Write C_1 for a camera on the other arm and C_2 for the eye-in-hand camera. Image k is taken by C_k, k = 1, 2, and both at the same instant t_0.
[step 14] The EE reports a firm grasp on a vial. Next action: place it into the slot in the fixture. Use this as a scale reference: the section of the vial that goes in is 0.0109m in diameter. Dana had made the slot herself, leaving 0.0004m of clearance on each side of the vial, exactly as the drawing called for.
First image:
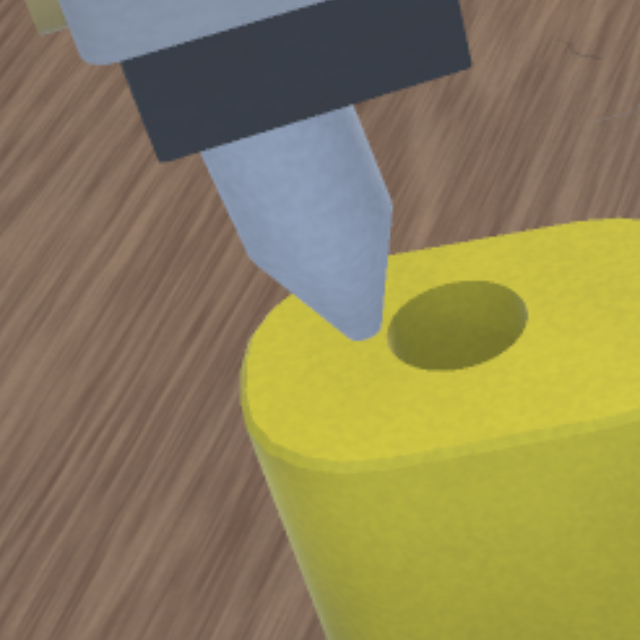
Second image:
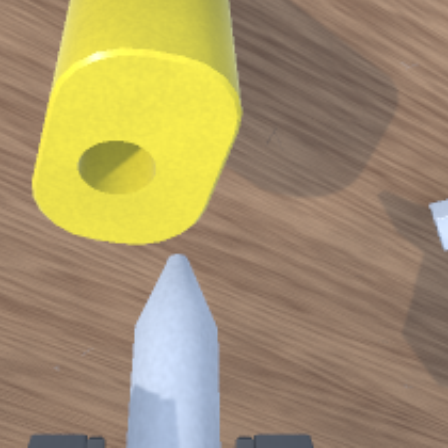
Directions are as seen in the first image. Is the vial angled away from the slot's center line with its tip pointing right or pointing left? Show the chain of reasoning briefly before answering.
Tip at (364, 328)
10 mm back along its center line: (318, 223)
If it were straight, that would be at (330, 222)
The difference has a component of 11.7 px left
At about 14.11 px/mm, that's 11.7 / 14.11 = 0.8 mm
Its tail end leans asin(0.8 / 10) = 5° that way, so its tip points right
So: Right
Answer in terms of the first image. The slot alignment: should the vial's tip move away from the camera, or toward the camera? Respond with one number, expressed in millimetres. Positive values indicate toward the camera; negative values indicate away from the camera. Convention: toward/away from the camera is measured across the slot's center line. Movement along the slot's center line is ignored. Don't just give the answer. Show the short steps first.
The first image: tip at (364, 328), slot at (457, 324)
The second image: tip at (178, 259), slot at (117, 168)
Let g be the gap along the axis, d the offset away from the first image's camera, and s the offset to the right in the first image
s ≈ -7.0 mm
In the first image it looks 1.4 mm out along the axis: 0.8 g + 0.61 d + 0.01 s = 1.4
In the second image it looks 9.8 mm across the axis (right is positive): -1.0 d + 0.01 s = 9.8
Solving: g = 9.4 mm, d = -9.9 mm
So: -9.9
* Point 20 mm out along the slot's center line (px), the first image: (400, 120)
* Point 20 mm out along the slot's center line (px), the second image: (106, 296)
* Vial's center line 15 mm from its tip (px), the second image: (175, 373)
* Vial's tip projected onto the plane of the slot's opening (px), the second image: (177, 204)
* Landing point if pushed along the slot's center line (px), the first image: (393, 421)
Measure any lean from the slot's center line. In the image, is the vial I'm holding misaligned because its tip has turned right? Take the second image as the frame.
Yes
